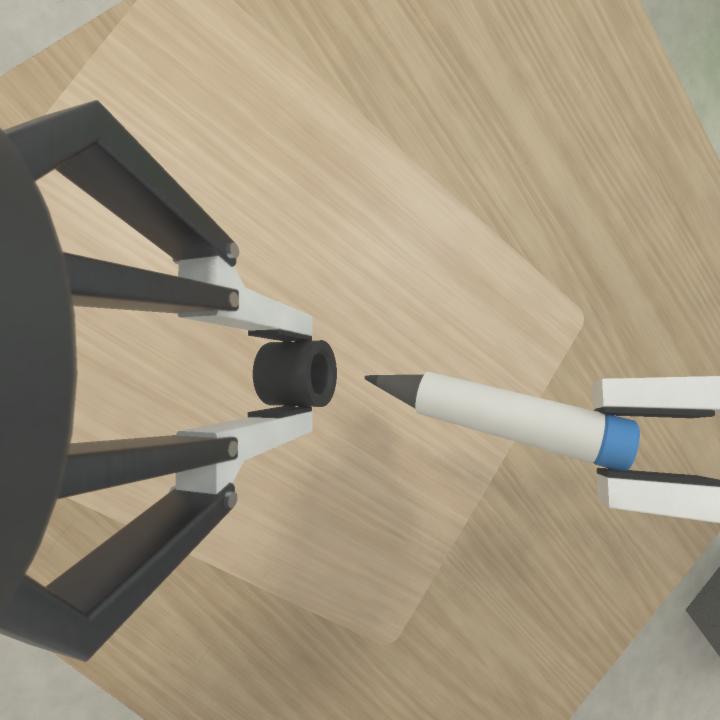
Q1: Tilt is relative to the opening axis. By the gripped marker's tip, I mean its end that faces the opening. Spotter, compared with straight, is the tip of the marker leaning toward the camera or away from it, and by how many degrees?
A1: Away from the camera, 2°

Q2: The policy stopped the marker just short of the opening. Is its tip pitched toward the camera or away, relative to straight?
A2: Its tip is pitched away from the camera.

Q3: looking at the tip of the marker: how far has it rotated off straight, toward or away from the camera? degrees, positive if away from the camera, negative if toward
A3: +2°

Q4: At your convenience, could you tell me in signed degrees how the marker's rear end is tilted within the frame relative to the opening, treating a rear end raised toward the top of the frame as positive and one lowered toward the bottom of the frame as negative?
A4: -13°

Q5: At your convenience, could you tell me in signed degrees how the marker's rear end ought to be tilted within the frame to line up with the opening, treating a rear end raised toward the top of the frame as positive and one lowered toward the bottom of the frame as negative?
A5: +13°

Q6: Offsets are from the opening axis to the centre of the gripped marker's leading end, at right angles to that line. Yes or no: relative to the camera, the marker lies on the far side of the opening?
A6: Yes

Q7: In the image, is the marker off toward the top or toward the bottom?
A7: Bottom

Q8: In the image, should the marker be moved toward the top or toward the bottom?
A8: Top
